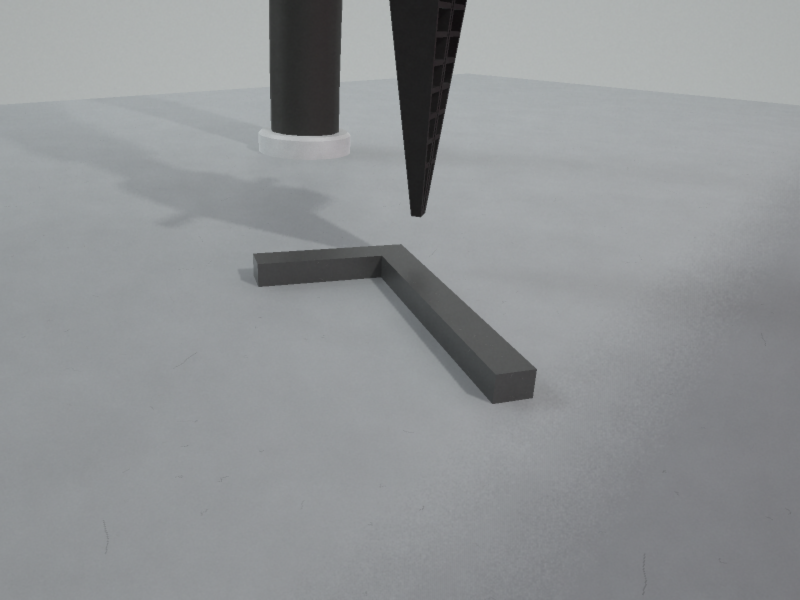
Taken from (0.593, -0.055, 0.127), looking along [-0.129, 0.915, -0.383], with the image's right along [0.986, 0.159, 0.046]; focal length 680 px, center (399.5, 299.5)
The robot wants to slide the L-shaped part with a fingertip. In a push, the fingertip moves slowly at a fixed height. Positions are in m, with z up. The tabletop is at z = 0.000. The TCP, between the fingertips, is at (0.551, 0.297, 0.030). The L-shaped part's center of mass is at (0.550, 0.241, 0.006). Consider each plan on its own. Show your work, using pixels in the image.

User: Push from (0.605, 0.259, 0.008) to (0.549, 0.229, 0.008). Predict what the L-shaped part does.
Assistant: Center of mass: (397, 293)
Path: (515, 288) to (391, 300)
Looking along the push, its line passes 0.010 m left of the center of mass.
Pushing on the left turns it clockwise.
Answer: It slides, and turns clockwise by about 20° (seen from above).

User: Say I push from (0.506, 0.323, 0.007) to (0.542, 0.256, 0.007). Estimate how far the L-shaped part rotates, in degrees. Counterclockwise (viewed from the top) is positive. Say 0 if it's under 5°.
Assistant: Center of mass: (397, 293)
Path: (347, 233) to (388, 278)
The line of the push goes through the center of mass.
That leaves almost no lever to turn it.
Answer: 0

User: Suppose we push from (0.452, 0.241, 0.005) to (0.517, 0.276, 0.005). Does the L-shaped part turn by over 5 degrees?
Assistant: Center of mass: (397, 293)
Path: (202, 275) to (347, 265)
Looking along the push, its line passes 0.046 m left of the center of mass.
Pushing on the left turns it clockwise.
Answer: Yes.

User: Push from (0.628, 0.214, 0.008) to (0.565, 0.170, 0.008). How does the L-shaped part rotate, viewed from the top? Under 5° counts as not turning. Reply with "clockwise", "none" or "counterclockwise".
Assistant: Center of mass: (397, 293)
Path: (569, 331) to (407, 361)
Looking along the push, its line passes 0.067 m left of the center of mass.
Pushing on the left turns it clockwise.
Answer: clockwise

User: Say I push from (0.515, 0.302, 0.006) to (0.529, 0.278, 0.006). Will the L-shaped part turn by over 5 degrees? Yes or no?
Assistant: Center of mass: (397, 293)
Path: (353, 247) to (370, 264)
Looking along the push, its line passes 0.001 m left of the center of mass.
That leaves almost no lever to turn it.
Answer: No

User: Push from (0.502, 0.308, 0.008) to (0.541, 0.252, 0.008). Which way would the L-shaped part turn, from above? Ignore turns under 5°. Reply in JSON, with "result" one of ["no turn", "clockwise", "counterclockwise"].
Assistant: Center of mass: (397, 293)
Path: (335, 239) to (383, 280)
Looking along the push, its line passes 0.001 m right of the center of mass.
That leaves almost no lever to turn it.
Answer: {"result": "no turn"}
